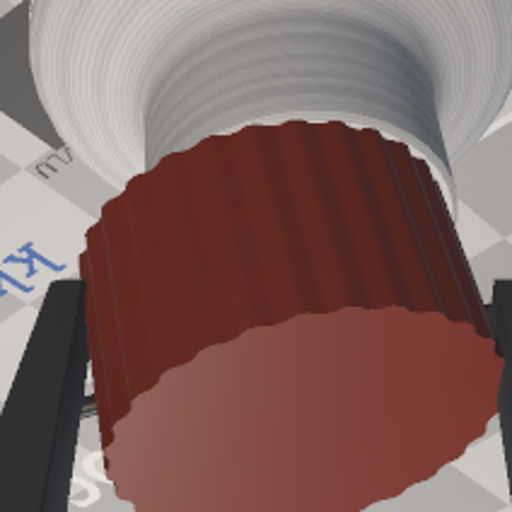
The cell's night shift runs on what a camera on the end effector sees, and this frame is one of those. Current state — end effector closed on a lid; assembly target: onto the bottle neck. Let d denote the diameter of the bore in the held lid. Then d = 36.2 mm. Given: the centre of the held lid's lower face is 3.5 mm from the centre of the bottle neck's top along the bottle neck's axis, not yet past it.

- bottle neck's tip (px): (303, 231)
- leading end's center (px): (264, 245)
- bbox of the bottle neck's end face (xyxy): [152, 120, 452, 329]
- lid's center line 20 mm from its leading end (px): (304, 405)
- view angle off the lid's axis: 54°
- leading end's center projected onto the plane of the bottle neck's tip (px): (261, 222)
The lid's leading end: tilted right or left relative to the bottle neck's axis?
left
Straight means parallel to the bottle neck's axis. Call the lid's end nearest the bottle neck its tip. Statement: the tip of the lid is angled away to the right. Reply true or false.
false
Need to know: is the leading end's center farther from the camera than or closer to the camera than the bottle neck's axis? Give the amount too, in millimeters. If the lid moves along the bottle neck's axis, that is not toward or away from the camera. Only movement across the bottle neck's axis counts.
closer, 2 mm
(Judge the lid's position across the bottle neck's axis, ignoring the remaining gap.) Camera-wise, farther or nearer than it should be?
Nearer
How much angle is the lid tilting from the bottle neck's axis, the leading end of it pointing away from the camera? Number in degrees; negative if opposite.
-6
